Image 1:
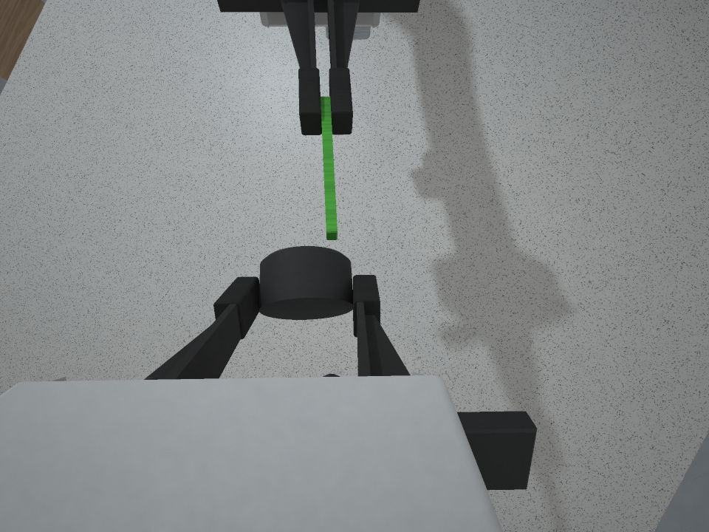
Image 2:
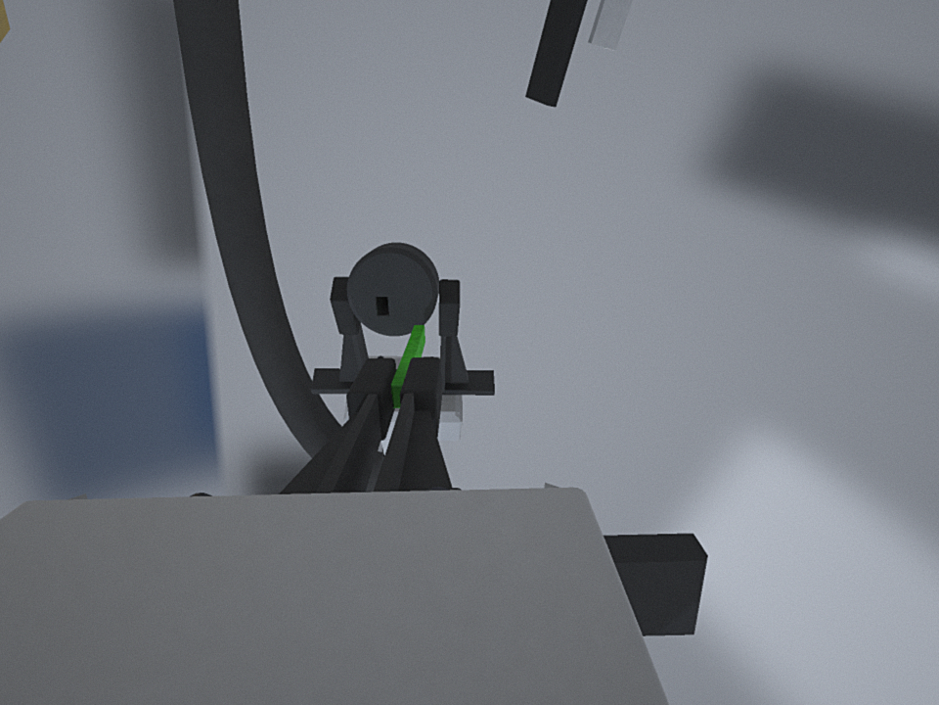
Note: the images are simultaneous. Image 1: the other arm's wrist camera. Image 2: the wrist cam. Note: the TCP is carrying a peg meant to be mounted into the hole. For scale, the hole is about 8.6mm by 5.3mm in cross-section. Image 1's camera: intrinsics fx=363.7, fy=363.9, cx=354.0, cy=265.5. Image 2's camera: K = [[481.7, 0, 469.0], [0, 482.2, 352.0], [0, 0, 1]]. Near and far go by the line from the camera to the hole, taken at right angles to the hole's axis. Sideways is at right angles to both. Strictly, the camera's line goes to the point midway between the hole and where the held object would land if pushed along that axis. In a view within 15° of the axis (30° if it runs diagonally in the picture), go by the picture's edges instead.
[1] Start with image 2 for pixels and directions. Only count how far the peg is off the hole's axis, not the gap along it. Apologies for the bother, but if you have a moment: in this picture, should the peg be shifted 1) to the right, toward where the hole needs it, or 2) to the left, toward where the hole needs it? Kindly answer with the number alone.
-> 2

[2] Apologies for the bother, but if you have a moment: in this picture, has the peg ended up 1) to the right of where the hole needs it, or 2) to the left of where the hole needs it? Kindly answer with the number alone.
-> 1

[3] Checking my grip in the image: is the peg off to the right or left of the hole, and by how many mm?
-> Right, 21 mm

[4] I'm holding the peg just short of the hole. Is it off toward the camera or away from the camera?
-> It's off away from the camera.

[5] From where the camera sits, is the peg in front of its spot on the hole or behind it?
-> behind

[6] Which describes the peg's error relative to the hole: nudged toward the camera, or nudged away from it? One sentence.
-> It's nudged away from the camera.
